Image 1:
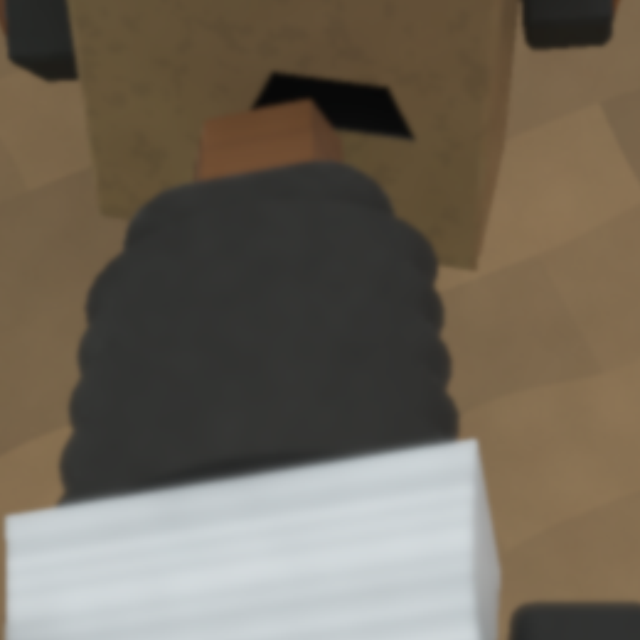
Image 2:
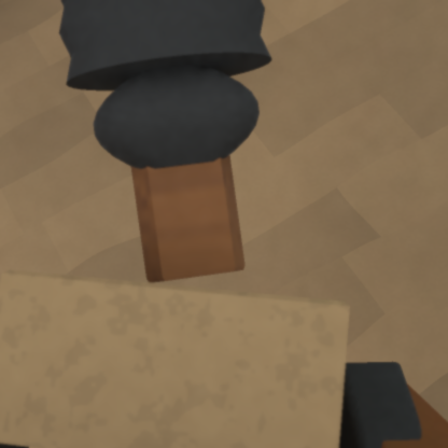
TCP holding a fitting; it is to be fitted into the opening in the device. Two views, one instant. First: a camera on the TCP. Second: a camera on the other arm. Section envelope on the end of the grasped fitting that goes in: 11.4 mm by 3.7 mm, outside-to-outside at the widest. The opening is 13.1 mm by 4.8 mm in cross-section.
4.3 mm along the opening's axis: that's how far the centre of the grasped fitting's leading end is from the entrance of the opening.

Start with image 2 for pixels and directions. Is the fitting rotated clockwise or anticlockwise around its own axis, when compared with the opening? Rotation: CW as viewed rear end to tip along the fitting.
anticlockwise

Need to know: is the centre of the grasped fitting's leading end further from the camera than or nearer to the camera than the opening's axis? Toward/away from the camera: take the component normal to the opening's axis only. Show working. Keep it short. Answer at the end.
Image 2: tip at [198, 276], opening at [156, 311]
Image 1: tip at [262, 130], opening at [330, 104]
Let g be the gap along the axis, d the offset away from image 2's camera, and s the offset to the right in image 2
s ≈ 4.1 mm
In image 2 it looks 4.5 mm out along the axis: 0.99 g - 0.17 d = 4.5
In image 1 it looks 3.3 mm out along the axis: 0.67 g + 0.68 d + 0.29 s = 3.3
Solving: g = 4.3 mm, d = -1.2 mm
Answer: nearer

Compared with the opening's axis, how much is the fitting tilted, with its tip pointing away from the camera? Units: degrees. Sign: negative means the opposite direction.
13

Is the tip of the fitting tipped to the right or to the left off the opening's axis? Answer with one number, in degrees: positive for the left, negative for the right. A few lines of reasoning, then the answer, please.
Tip at [198, 276]
20 mm back along its center line: [173, 98]
If it were straight, that would be at [219, 111]
The difference has a component of 46.4 px to the left
At about 8.75 px/mm, that's 46.4 / 8.75 = 5.3 mm
Its rear end leans asin(5.3 / 20) = 15° that way, so its tip points to the right
Answer: -15

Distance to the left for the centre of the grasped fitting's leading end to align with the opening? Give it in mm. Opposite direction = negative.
4.1
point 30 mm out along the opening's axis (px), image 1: [235, 400]
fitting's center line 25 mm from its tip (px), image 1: [260, 308]
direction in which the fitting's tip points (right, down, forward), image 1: [-0.01, -0.59, 0.81]
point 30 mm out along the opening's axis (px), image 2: [189, 67]
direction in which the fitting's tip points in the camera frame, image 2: [0.14, 0.99, 0.00]
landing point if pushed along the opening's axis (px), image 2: [193, 314]
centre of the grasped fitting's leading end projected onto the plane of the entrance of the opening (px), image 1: [275, 92]
